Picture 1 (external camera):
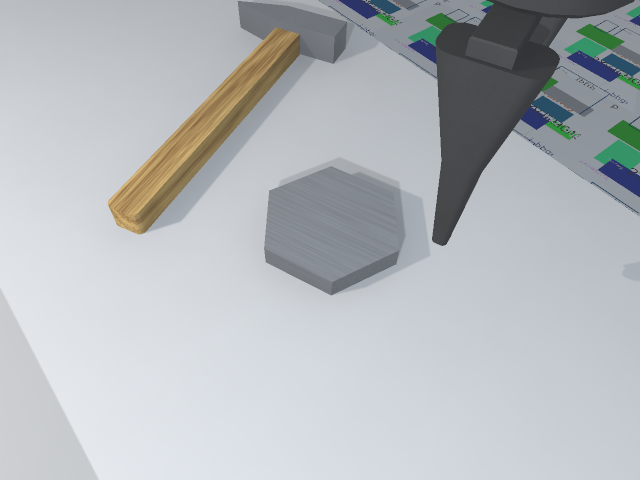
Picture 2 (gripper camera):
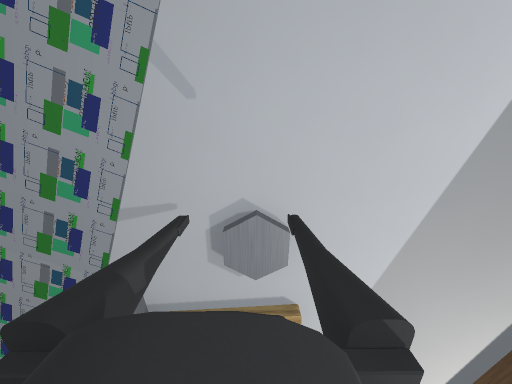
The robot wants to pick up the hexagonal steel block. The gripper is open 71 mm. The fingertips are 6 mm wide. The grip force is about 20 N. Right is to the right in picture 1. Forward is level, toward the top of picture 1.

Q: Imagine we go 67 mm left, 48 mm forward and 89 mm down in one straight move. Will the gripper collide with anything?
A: Yes.
